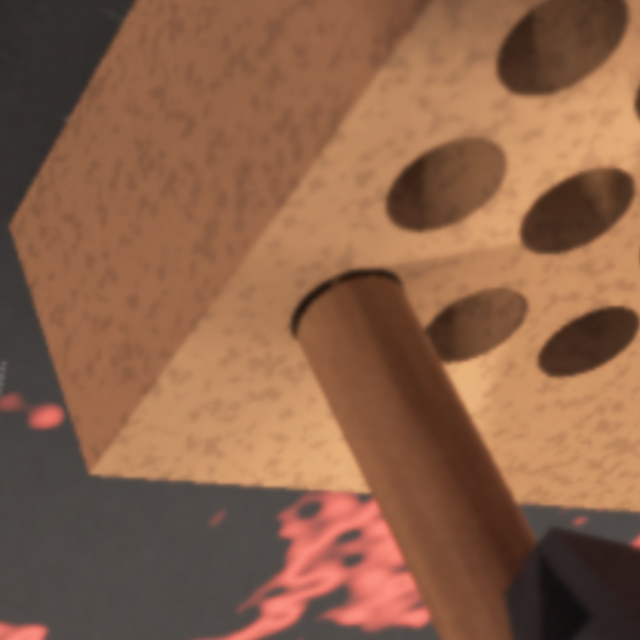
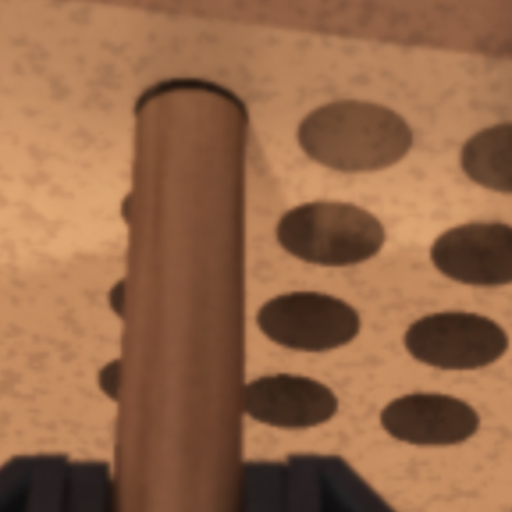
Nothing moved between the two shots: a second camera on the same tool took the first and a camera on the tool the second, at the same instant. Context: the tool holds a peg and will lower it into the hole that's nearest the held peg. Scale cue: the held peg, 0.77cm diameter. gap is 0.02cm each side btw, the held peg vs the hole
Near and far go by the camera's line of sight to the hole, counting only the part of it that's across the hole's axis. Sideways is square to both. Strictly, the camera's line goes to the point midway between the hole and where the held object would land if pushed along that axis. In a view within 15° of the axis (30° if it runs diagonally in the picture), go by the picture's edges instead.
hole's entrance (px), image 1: [346, 309]
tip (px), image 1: [348, 313]
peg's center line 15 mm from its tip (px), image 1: [436, 485]
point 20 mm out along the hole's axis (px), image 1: [455, 556]
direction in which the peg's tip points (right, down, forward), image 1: [-0.29, -0.80, 0.52]
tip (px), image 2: [190, 119]
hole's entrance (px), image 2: [191, 115]
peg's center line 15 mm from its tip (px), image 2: [184, 314]
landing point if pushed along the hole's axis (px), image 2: [191, 115]
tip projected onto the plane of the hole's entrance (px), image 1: [347, 309]

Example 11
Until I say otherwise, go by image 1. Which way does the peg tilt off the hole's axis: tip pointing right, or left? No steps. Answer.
left

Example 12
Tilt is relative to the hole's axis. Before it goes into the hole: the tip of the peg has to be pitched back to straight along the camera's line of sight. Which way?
Toward the lens

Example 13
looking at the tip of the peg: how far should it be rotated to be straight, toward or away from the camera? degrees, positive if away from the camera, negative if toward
-3°
